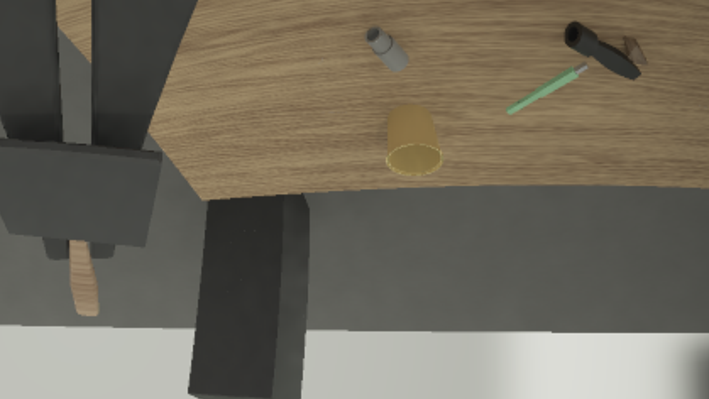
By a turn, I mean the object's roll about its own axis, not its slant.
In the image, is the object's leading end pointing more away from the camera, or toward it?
Away
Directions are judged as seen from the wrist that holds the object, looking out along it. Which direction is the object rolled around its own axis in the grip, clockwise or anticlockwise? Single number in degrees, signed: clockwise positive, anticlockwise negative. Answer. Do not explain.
8.4
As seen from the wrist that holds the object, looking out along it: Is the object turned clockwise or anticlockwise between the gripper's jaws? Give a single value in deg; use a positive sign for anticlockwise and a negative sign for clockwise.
-8.4
